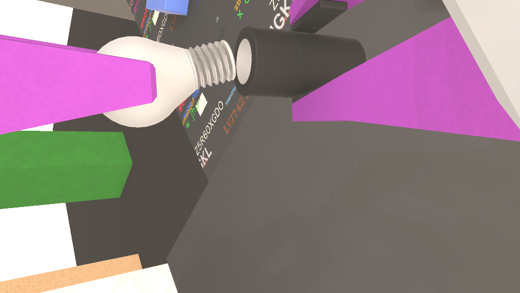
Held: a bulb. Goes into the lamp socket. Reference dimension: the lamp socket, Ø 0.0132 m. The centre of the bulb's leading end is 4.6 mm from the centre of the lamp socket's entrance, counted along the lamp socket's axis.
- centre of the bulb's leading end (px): [228, 60]
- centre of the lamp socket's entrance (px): [243, 61]
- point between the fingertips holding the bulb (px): [148, 75]
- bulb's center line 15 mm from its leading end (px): [178, 72]
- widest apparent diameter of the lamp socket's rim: 46 px
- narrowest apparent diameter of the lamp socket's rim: 15 px
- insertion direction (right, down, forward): [0.92, -0.02, 0.38]
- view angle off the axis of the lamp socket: 70 degrees
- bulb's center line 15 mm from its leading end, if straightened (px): [176, 56]
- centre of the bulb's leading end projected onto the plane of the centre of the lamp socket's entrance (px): [243, 61]
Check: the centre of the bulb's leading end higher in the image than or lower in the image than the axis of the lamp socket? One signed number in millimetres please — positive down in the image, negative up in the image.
-0.2
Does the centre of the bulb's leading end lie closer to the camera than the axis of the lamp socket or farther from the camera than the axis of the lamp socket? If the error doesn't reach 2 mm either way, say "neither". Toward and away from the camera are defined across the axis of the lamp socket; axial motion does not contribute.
neither
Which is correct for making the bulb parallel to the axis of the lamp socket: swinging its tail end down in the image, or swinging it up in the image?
up
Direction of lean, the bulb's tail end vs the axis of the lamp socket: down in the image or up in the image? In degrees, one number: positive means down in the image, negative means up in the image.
17
